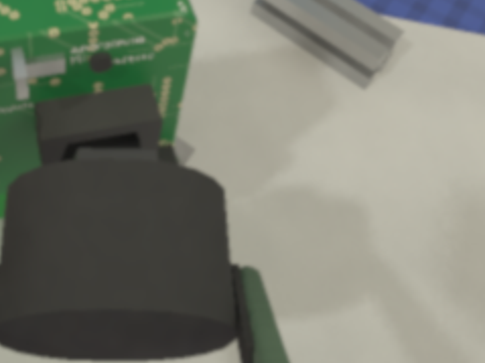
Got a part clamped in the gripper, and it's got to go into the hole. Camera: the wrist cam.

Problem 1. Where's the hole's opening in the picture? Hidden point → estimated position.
x=102, y=149
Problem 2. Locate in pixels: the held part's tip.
x=116, y=158
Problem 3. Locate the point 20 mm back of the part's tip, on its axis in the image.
x=115, y=260
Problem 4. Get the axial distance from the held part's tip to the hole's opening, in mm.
13.0
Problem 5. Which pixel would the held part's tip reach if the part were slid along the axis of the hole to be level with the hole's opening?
x=102, y=105
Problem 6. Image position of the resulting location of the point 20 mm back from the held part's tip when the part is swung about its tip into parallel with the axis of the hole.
x=140, y=253
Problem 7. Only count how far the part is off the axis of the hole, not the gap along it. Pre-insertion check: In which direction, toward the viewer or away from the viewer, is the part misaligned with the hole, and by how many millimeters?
Toward the viewer, 17.8 mm
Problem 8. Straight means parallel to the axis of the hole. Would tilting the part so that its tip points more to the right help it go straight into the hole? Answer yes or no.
no
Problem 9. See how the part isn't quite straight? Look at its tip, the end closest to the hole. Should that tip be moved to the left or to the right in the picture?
Left
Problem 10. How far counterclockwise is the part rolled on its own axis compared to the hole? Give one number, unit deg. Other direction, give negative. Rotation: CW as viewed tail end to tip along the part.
2
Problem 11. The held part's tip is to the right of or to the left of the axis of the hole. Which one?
right
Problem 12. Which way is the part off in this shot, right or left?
It's off to the right.
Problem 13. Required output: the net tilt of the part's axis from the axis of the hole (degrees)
15
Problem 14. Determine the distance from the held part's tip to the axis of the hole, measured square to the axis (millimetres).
17.9
